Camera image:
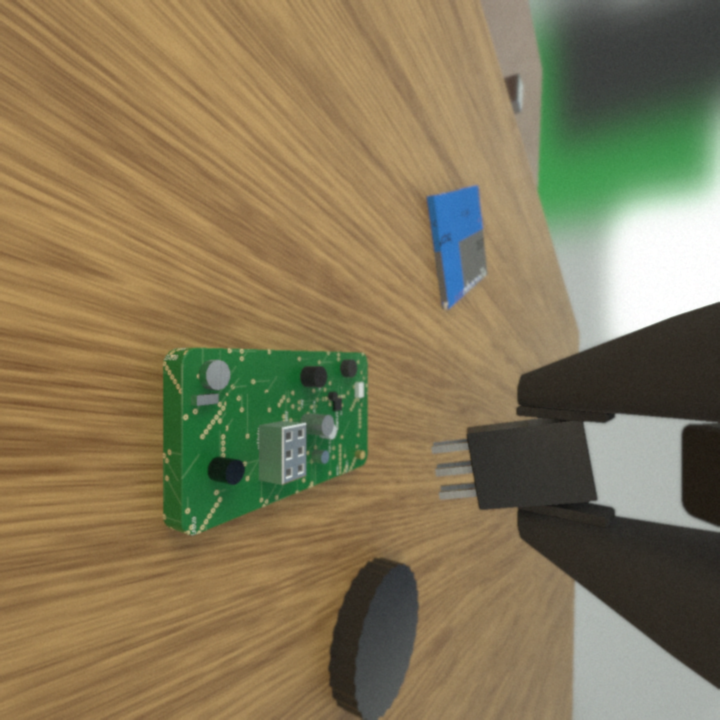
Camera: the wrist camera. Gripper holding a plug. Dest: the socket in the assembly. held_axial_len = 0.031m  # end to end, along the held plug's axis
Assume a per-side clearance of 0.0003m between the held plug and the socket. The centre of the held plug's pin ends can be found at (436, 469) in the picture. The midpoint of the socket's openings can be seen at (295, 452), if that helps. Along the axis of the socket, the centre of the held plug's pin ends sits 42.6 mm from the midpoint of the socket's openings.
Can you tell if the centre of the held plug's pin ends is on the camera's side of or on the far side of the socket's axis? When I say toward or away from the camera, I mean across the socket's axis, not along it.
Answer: Camera's side

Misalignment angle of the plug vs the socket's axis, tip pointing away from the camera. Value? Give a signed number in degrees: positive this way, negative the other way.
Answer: -14

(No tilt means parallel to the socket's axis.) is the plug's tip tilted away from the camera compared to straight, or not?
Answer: no

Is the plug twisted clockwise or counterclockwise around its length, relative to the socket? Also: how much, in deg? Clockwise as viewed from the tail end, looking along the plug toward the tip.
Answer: 0°

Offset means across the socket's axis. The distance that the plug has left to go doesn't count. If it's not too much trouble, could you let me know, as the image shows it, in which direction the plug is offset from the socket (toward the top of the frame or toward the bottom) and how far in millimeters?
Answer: Toward the top of the frame, 1 mm

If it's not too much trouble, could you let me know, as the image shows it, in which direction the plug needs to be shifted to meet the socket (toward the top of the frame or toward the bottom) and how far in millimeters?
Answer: Toward the bottom of the frame, 1 mm

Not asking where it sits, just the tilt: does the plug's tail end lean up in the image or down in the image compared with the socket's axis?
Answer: Up

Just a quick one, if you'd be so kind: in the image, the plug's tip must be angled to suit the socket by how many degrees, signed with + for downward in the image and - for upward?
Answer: -14°

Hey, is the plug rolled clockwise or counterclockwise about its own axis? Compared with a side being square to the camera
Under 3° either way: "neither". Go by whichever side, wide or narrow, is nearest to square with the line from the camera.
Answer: Counterclockwise

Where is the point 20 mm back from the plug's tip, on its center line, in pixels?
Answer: (528, 460)

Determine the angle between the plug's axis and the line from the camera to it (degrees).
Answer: 84

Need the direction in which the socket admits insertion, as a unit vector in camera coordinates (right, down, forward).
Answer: [-0.85, 0.00, 0.52]

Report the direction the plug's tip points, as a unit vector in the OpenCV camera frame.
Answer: [-0.96, 0.16, 0.24]

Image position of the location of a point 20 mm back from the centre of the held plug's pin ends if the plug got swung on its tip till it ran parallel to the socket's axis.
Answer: (528, 482)

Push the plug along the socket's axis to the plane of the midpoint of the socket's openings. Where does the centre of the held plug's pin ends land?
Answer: (293, 449)

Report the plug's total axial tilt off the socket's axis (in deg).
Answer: 20
